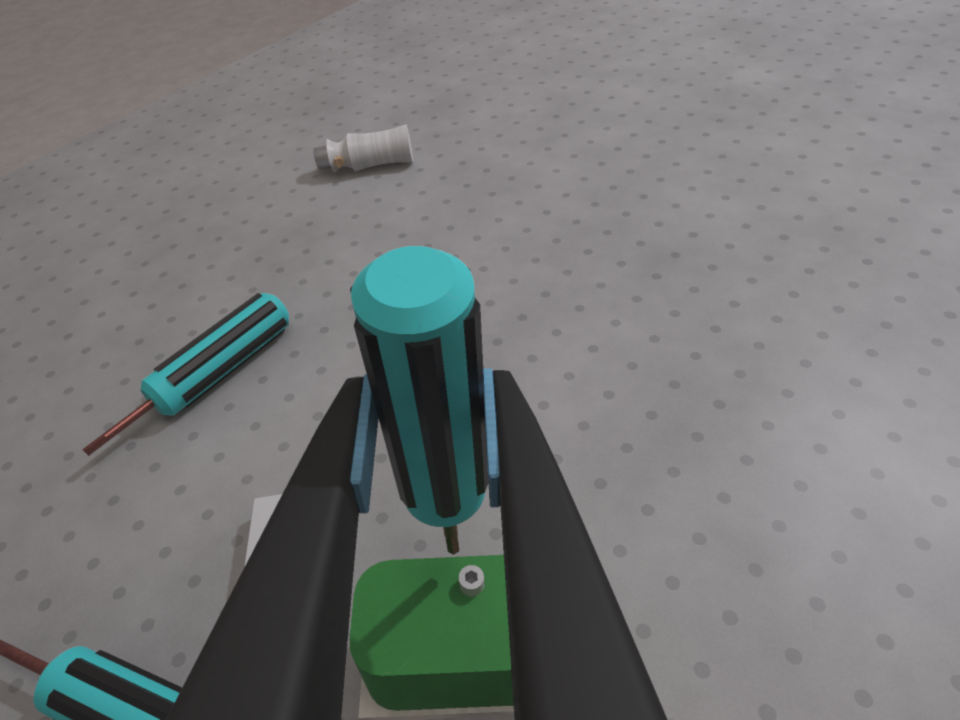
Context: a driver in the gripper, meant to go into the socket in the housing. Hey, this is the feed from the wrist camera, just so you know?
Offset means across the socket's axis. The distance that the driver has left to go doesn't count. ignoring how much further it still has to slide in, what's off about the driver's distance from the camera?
it's too far
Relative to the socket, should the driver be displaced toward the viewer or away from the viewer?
Toward the viewer
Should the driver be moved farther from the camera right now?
No
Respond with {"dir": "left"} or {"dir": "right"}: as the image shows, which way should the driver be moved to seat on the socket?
{"dir": "right"}
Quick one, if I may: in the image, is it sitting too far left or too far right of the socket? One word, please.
left
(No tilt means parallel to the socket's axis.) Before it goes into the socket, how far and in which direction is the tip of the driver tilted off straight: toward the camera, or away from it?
4° away from the camera
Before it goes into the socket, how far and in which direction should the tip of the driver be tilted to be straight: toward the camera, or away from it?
4° toward the camera
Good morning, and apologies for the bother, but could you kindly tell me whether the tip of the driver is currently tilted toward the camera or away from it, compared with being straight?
Away
